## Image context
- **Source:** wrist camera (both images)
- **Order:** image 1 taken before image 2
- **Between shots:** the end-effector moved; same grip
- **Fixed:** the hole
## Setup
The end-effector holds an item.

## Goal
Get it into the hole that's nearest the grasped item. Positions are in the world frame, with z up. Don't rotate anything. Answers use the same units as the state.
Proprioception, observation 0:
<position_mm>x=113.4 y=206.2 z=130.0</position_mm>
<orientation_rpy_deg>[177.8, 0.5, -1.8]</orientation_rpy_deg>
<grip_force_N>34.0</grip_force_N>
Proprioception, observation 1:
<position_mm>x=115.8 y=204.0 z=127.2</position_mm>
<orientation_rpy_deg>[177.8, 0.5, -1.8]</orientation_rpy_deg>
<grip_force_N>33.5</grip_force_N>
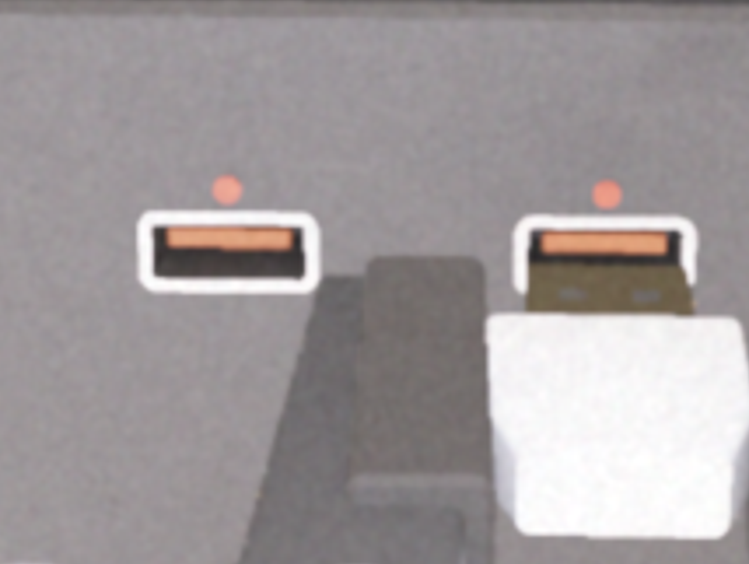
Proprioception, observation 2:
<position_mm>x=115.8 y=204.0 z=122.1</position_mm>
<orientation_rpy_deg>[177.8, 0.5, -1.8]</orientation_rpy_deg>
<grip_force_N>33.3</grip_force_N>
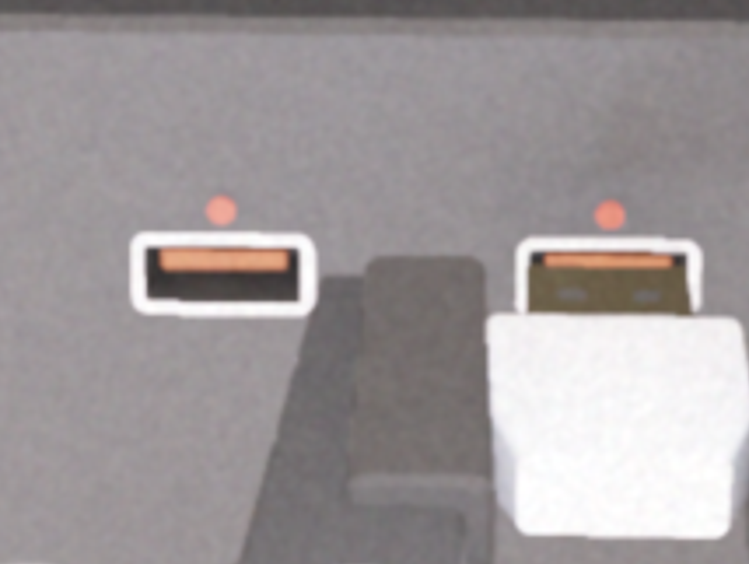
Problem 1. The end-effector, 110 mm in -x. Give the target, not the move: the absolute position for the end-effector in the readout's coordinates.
x=5.8 y=204.0 z=122.1

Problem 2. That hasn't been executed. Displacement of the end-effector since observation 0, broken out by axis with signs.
x=2.4 y=-2.2 z=-7.9
